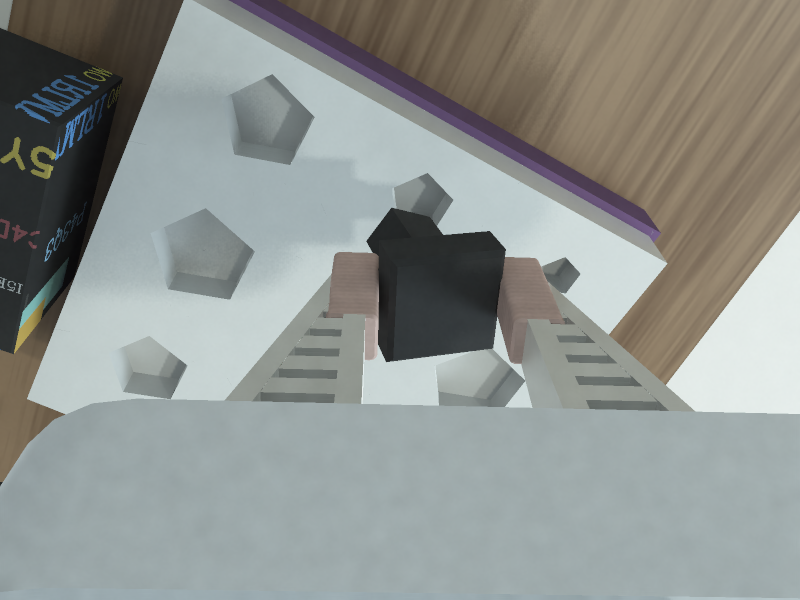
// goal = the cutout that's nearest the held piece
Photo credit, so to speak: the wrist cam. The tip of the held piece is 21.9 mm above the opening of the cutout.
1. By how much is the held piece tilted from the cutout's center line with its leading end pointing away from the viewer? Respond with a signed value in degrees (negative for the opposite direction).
-1.9
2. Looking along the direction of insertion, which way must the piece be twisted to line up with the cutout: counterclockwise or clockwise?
clockwise
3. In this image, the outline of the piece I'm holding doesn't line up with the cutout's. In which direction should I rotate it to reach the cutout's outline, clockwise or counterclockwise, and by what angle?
Clockwise, 26.8°.
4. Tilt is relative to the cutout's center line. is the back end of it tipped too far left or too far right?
right
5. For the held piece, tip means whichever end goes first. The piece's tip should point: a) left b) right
b
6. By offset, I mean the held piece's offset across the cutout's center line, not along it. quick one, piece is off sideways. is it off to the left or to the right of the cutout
to the left
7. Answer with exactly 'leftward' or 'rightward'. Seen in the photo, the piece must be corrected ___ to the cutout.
rightward
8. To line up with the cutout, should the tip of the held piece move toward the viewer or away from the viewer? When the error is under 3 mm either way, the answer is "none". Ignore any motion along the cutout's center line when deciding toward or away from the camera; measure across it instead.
none
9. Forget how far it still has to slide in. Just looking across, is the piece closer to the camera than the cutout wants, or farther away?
closer
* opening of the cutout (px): x=420, y=203
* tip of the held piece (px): x=400, y=238
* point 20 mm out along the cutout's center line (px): x=423, y=240
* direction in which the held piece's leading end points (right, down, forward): [-0.27, -0.50, 0.82]
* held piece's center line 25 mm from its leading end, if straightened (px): x=401, y=297
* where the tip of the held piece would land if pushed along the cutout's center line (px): x=400, y=198
